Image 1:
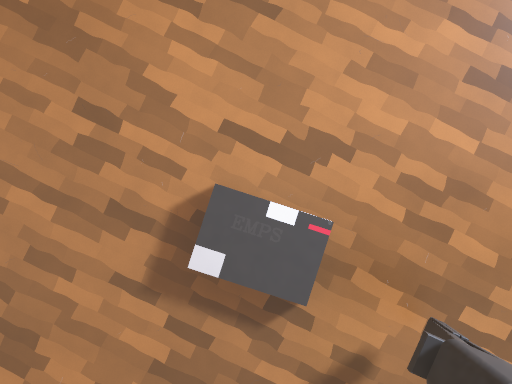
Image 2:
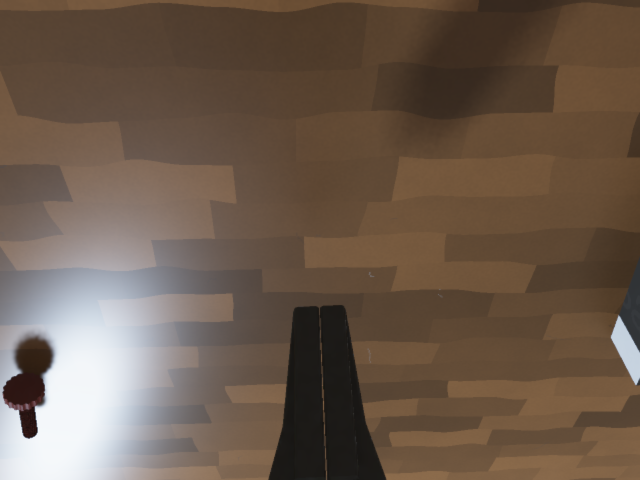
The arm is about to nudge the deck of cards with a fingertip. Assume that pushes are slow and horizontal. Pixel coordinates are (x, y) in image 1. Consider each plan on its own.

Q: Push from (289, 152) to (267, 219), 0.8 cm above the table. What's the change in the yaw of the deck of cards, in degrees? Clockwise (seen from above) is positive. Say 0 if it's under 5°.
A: 0

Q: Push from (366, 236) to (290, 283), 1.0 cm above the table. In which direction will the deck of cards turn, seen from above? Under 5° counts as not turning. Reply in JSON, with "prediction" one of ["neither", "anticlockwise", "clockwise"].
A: {"prediction": "clockwise"}

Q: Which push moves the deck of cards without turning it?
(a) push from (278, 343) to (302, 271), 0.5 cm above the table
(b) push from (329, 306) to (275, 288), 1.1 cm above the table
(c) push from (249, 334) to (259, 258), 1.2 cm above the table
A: (c)

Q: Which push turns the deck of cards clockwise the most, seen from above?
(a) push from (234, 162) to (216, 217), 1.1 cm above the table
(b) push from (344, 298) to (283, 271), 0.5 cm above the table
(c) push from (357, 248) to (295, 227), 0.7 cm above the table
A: (b)
